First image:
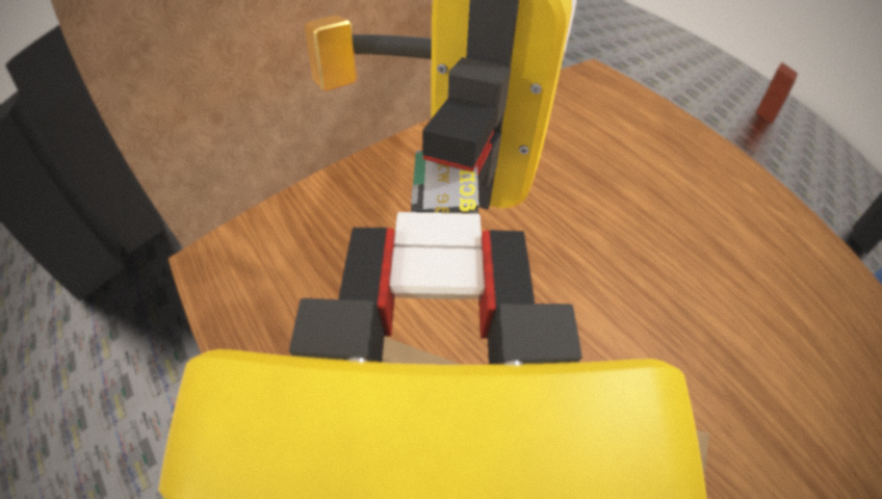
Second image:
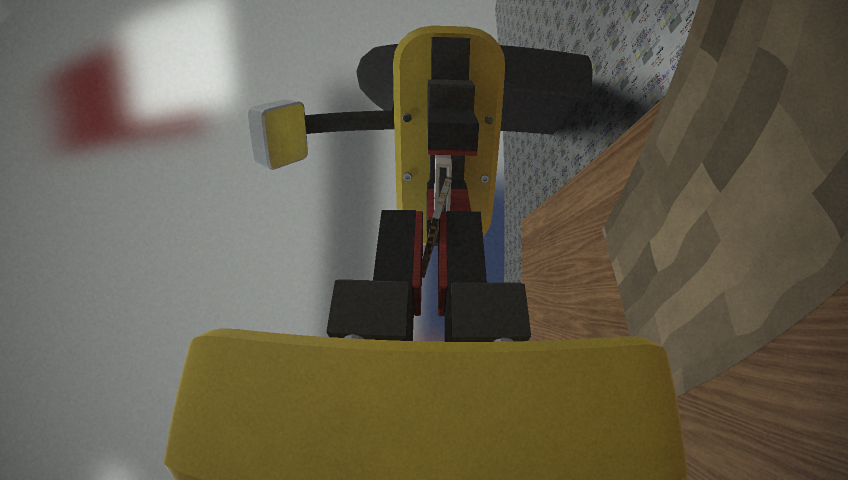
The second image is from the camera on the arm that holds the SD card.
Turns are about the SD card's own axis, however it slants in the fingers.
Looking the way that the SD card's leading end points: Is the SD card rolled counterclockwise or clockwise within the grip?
clockwise

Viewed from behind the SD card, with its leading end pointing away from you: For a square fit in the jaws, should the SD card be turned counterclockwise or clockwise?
counterclockwise
